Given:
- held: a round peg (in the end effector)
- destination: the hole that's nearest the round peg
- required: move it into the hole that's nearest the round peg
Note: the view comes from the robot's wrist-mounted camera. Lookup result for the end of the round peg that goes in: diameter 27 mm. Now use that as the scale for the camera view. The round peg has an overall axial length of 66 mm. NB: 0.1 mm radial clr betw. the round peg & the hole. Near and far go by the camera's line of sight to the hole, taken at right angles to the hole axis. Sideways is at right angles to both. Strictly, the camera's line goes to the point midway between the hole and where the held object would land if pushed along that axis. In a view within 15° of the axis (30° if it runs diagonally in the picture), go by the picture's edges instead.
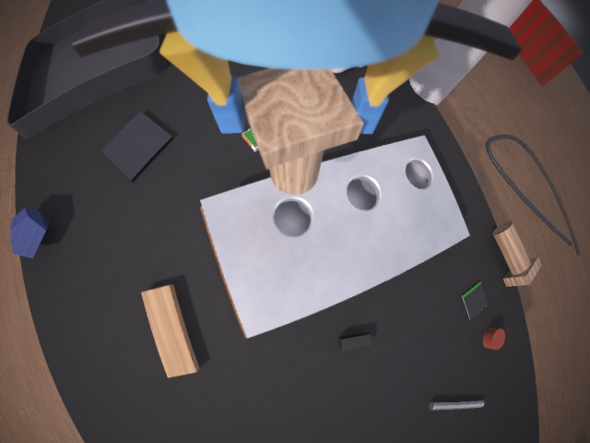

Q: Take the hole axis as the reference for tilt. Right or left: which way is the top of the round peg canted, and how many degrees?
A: Left, 7 degrees
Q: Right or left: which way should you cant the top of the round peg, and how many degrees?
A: Right, 7 degrees
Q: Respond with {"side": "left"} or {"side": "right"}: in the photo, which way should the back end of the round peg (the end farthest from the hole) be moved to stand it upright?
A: {"side": "right"}
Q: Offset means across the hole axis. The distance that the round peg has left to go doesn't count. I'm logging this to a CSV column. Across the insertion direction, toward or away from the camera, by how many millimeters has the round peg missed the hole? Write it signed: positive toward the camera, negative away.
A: -11.1
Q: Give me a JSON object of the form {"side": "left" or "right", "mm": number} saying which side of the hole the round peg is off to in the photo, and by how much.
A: {"side": "left", "mm": 10.6}
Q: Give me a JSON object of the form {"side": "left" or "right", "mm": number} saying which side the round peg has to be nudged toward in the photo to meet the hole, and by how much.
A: {"side": "right", "mm": 10.6}
